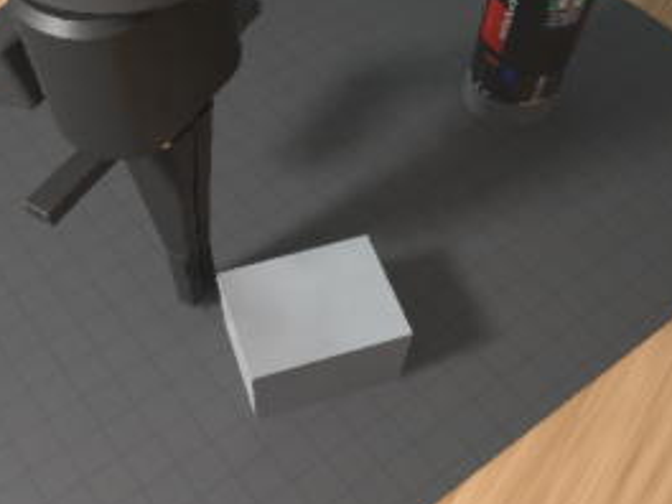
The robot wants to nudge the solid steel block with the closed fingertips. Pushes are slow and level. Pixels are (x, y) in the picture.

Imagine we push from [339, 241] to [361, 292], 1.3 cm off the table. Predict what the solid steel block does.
It slides, and turns clockwise by about 20° (seen from above).
